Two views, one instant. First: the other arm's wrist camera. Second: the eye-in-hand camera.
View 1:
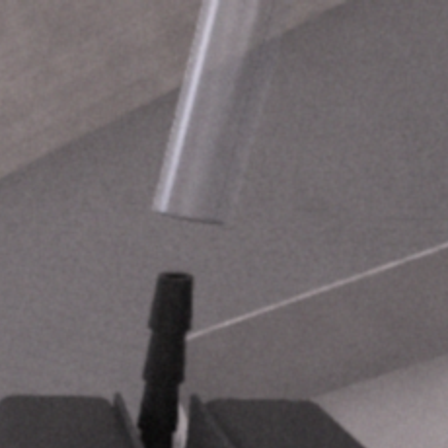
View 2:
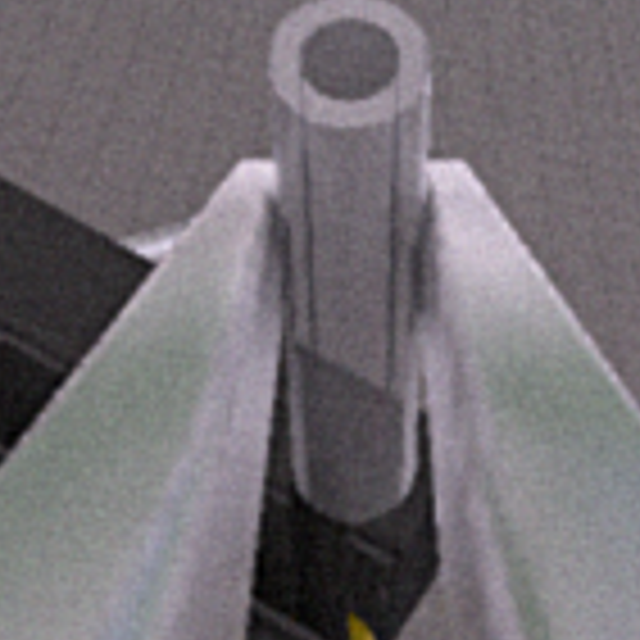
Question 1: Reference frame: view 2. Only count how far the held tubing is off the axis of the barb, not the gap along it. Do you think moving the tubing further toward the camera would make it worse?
Yes

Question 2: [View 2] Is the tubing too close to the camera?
Yes.

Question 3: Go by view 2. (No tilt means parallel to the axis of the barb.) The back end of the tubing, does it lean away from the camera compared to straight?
No

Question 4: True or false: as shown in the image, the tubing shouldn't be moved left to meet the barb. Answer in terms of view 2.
False

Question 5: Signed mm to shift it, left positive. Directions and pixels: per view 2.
2.5 mm
